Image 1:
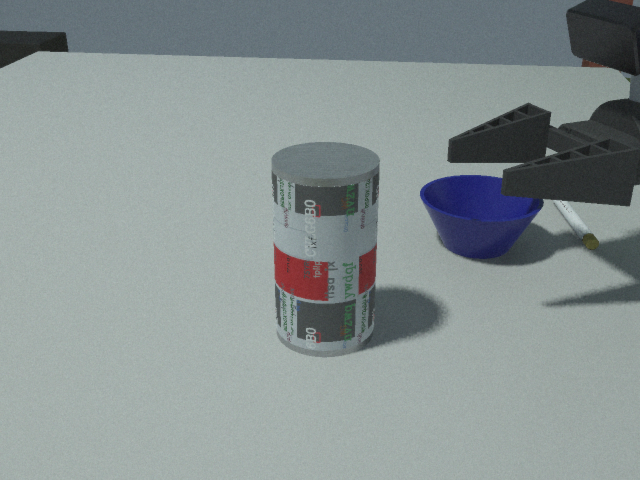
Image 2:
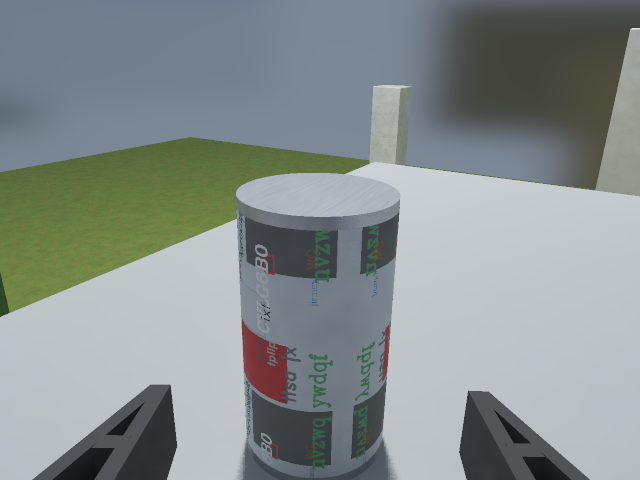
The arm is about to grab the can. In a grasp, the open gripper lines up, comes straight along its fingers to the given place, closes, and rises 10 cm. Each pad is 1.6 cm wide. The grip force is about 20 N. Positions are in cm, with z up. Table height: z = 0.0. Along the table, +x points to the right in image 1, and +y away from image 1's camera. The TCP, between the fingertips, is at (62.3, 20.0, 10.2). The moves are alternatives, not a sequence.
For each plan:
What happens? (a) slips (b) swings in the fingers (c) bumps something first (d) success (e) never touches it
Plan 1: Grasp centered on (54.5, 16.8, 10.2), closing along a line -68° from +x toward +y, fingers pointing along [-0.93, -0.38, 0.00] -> a
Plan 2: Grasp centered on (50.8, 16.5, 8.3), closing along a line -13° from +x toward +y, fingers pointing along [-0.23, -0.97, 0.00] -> c
